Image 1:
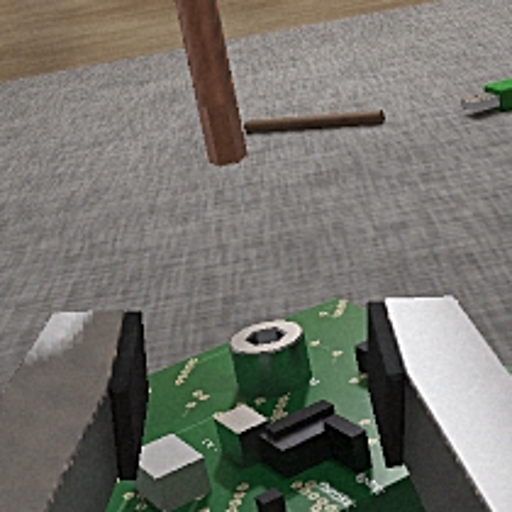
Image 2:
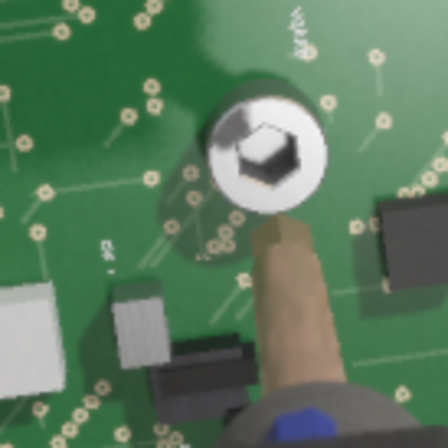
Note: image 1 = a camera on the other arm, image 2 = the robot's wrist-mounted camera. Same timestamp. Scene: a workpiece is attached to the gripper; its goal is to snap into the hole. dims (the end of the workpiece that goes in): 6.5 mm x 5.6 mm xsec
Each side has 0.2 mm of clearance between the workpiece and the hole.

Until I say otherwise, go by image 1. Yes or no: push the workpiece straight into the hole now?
Yes. It's lined up and straight, so push it straight in.

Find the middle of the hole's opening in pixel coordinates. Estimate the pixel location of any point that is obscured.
(265, 336)

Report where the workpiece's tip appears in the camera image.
(229, 161)

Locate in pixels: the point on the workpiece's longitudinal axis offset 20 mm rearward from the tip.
(203, 38)

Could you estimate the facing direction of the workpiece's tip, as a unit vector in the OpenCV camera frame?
[0.17, 0.91, 0.38]

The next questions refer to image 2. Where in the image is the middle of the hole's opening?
(268, 156)

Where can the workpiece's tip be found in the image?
(281, 243)

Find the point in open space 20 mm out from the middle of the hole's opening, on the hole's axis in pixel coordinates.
(276, 208)

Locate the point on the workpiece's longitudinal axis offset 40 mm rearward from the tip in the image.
(306, 399)

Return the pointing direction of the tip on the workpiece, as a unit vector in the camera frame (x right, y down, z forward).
[-0.10, -0.23, 0.97]

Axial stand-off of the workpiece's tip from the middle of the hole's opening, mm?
31.7 mm

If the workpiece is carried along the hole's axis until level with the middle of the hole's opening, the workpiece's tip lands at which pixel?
(267, 157)

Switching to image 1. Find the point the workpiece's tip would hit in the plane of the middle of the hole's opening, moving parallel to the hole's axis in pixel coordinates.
(265, 336)
